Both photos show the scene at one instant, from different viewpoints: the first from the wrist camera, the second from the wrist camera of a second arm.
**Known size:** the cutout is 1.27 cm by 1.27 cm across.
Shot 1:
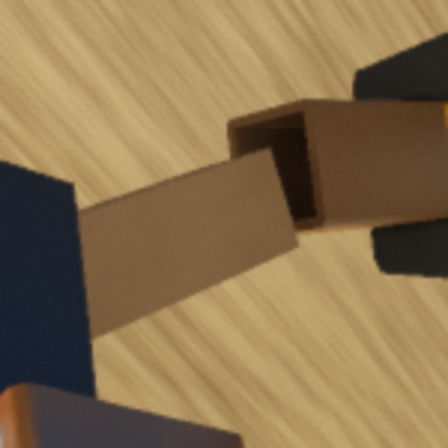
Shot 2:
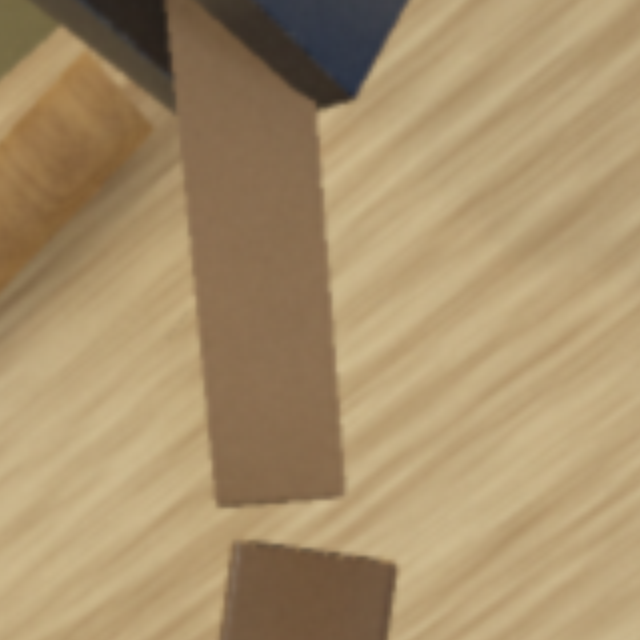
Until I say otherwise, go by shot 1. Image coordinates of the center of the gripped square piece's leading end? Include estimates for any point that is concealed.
[251, 205]

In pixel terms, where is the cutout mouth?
[273, 171]

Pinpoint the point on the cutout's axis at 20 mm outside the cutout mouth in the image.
[143, 176]

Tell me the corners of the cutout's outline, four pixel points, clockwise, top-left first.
[233, 128], [303, 110], [316, 217], [245, 228]

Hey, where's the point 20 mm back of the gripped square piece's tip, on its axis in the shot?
[131, 252]

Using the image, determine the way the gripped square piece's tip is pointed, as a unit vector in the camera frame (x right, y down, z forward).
[0.77, -0.25, 0.59]

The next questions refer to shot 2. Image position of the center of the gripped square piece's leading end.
[281, 500]

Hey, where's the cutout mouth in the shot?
[315, 551]

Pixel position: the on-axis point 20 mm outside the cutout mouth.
[345, 339]

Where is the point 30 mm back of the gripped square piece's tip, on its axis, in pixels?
[252, 167]

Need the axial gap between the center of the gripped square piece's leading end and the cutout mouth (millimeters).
4.4 mm

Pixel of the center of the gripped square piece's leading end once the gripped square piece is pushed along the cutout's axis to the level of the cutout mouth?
[275, 545]

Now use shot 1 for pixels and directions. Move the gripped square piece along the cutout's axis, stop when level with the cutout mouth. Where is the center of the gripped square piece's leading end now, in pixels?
[277, 203]

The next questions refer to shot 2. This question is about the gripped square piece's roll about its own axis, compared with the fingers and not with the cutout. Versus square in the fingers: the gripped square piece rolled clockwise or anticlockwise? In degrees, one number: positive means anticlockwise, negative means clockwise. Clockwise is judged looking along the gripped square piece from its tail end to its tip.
-27

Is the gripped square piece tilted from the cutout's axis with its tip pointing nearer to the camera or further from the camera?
Further

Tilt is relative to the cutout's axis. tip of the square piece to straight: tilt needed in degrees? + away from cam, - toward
-4°

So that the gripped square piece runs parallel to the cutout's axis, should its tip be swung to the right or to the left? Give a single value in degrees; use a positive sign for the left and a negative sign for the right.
+13

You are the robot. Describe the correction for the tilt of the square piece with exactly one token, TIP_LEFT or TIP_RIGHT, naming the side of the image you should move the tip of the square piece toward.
TIP_LEFT
